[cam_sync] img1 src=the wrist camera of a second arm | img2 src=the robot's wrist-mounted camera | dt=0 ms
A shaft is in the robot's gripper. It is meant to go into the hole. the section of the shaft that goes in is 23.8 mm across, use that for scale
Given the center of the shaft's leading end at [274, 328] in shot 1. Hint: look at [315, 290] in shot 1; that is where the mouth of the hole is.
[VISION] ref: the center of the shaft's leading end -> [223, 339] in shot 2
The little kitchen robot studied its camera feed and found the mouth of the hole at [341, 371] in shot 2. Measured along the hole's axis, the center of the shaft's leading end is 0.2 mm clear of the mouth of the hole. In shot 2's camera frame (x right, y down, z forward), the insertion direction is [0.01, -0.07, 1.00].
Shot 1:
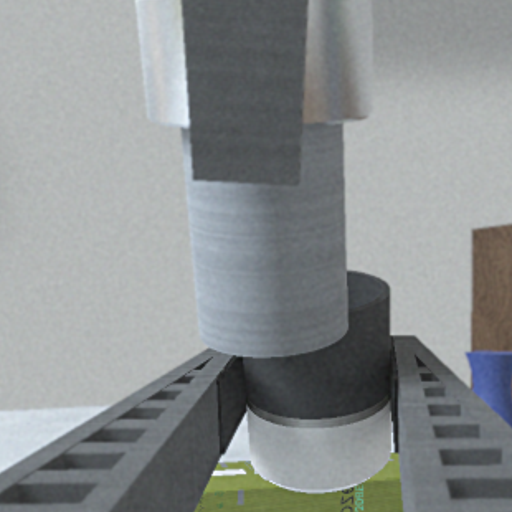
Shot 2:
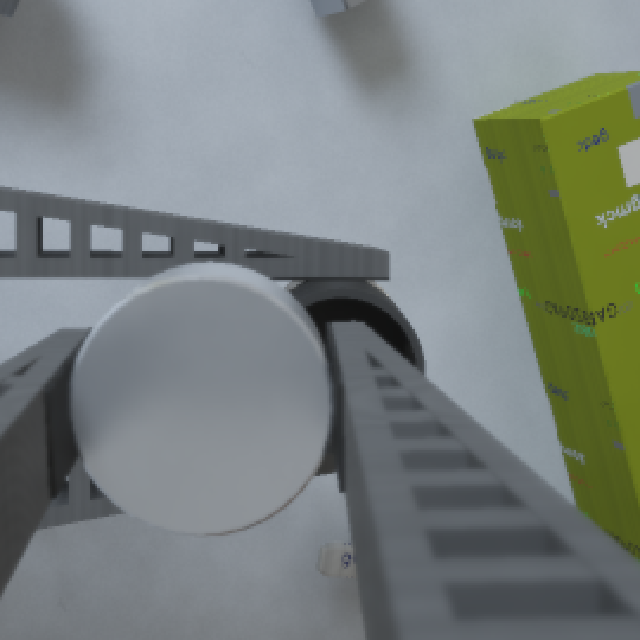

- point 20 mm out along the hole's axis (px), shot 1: [311, 183]
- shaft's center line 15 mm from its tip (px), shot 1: [269, 237]
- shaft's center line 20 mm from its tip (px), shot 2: [216, 362]
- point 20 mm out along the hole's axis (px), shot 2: [348, 398]
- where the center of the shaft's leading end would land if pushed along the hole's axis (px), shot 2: [223, 339]
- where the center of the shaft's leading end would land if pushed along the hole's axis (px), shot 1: [274, 328]

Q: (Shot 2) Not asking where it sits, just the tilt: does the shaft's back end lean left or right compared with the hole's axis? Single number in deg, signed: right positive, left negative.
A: 0

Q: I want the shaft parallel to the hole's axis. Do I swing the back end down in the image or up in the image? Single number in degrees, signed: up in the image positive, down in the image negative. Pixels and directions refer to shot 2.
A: 0

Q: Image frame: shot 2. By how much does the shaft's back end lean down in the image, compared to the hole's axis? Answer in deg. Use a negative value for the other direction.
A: 0

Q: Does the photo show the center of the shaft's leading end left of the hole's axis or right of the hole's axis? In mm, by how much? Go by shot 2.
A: 19.8 mm left

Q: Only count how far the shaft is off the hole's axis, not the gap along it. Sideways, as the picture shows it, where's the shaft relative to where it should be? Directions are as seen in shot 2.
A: Too far left

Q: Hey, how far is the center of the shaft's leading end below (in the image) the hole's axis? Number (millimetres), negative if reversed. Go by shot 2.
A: -5.4

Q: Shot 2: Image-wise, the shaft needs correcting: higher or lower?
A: Lower

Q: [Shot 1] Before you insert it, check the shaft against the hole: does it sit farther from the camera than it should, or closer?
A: Closer

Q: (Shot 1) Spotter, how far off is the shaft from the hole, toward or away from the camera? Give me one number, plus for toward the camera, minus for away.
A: +19.2 mm
